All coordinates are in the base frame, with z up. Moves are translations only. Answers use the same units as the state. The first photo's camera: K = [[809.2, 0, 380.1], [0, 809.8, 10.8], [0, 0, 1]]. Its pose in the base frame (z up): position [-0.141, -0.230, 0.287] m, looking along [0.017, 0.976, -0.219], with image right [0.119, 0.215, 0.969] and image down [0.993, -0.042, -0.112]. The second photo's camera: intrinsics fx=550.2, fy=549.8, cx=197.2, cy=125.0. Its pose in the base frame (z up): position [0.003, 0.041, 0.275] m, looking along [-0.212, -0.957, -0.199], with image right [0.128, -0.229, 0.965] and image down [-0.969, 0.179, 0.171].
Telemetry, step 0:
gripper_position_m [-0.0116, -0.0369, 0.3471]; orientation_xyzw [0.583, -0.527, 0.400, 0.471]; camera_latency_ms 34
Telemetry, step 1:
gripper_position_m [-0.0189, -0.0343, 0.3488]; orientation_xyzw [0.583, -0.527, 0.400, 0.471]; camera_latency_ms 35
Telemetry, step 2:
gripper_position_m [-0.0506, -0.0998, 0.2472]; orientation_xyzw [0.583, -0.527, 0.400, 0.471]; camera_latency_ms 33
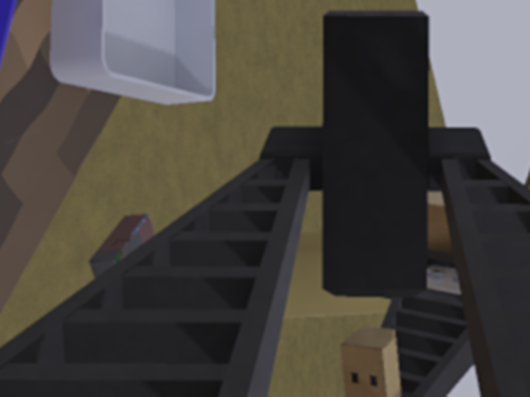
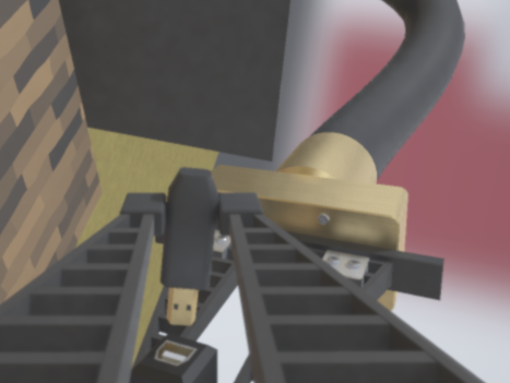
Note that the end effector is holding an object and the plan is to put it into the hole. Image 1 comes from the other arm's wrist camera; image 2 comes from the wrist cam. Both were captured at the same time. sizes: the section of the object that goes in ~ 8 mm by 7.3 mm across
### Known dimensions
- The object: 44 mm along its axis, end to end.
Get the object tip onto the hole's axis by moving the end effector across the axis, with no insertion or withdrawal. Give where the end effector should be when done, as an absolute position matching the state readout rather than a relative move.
[-0.0507, -0.0950, 0.2465]

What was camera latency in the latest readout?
33 ms
